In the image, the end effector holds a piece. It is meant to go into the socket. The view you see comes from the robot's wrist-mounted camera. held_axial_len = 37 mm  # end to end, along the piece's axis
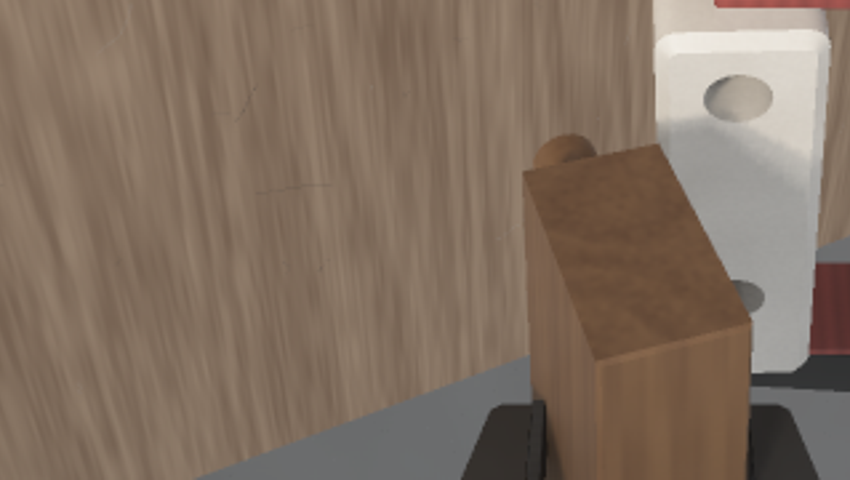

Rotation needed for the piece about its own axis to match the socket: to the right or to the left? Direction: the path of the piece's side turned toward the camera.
left
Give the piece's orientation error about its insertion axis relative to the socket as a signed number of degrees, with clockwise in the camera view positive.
3°
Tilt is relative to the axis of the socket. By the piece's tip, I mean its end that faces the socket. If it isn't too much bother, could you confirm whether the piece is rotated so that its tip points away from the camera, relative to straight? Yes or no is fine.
Yes
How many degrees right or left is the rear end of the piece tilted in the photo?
17° right.
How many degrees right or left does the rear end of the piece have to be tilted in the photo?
17° left.
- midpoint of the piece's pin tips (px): (566, 290)
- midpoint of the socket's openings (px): (735, 205)
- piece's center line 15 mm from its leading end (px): (605, 391)
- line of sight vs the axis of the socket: 52°
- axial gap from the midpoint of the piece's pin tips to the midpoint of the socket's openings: 11 mm
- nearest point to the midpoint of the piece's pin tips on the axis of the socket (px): (742, 289)
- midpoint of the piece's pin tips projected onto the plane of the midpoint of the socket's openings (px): (569, 206)
